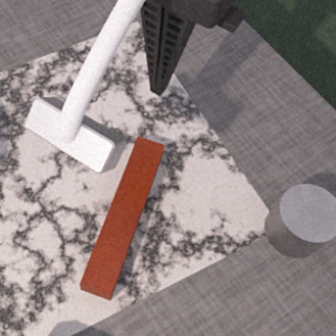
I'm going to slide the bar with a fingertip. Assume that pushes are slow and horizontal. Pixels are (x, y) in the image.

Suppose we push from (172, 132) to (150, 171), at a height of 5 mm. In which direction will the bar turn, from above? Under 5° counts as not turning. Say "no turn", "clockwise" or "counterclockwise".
no turn
